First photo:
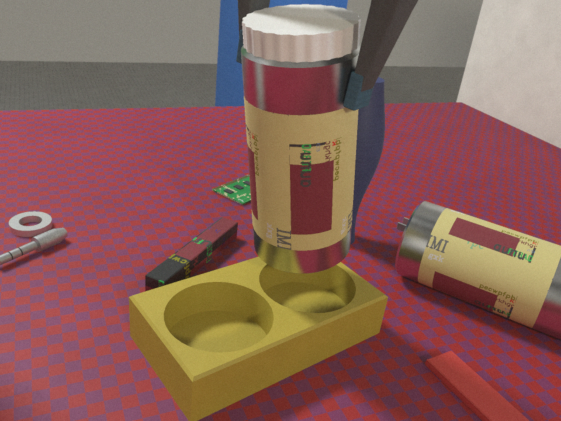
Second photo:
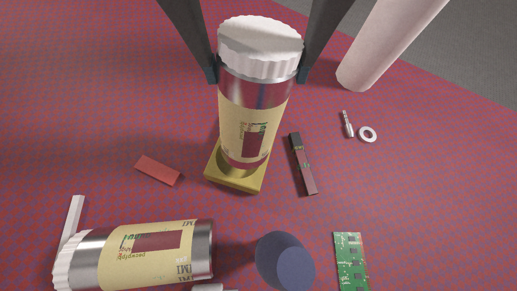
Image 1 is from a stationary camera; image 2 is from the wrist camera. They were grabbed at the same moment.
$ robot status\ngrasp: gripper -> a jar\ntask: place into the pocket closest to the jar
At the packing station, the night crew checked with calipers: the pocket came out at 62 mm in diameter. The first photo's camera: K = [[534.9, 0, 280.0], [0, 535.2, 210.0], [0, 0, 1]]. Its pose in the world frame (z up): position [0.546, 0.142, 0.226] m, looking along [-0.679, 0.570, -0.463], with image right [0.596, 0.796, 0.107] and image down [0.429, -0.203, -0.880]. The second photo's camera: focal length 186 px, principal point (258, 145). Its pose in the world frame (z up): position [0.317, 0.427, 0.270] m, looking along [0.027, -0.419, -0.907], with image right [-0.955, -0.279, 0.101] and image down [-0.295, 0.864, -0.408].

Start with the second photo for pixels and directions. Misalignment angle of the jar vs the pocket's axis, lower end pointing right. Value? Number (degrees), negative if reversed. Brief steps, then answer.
Lower end at (244, 148)
50 mm back along its center line: (248, 122)
If it were straight, that would be at (246, 129)
The difference has a component of 2.0 px right
At about 0.99 px/mm, that's 2.0 / 0.99 = 2.0 mm
Its upper end leans asin(2.0 / 50) = 2° that way, so its lower end points left
Answer: -2

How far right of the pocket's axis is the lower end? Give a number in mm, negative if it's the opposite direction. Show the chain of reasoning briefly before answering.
Lower end at (244, 148), pocket at (238, 156)
Gap along the axis ≈ 24.9 mm
Pushed straight in, it lands at (244, 155)
Its miss has a component of 5.5 px right
Scale that way ≈ 0.73 px/mm
Offset = 5.5 / 0.73 = 7.5 mm
Answer: 7.5

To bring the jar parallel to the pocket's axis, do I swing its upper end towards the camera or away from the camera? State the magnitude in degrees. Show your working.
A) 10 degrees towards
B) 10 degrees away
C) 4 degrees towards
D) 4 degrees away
Lower end at (244, 148)
50 mm back along its center line: (248, 122)
If it were straight, that would be at (246, 129)
The difference has a component of 7.1 px away from the camera
At about 0.86 px/mm, that's 7.1 / 0.86 = 8.3 mm
Its upper end leans asin(8.3 / 50) = 10° that way, so its lower end points towards the camera
Answer: A
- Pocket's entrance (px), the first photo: (307, 281)
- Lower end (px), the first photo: (302, 244)
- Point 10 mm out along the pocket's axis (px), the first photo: (309, 268)
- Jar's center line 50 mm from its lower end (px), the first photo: (301, 174)
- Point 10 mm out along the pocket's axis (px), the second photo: (238, 153)
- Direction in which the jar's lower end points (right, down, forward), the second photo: [-0.14, 0.55, 0.82]
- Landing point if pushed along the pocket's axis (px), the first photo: (297, 277)

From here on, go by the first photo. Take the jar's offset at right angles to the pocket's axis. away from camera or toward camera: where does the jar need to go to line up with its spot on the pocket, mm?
toward camera, 3.1 mm

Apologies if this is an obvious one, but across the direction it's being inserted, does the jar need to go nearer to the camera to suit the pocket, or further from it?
nearer
